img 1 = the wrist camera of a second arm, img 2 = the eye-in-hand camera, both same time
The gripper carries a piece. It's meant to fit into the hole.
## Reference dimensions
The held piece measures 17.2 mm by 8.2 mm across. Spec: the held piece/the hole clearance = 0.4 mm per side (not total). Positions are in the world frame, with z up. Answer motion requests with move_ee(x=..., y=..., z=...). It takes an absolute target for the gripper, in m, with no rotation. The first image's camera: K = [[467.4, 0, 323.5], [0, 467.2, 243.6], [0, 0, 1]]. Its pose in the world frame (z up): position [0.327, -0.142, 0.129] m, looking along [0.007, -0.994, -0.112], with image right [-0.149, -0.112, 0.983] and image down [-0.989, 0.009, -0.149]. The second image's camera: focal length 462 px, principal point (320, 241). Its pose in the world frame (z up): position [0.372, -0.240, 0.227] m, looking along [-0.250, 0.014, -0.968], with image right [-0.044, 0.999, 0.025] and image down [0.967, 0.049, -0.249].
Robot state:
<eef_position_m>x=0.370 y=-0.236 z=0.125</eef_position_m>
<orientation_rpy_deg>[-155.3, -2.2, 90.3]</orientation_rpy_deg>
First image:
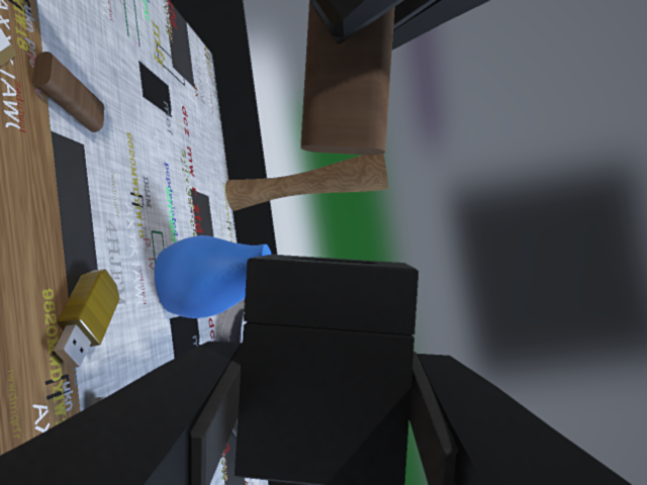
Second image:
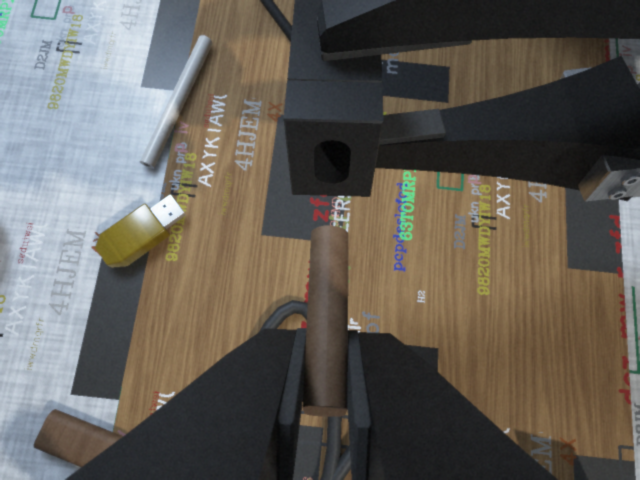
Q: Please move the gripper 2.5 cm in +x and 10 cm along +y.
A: move_ee(x=0.395, y=-0.136, z=0.125)
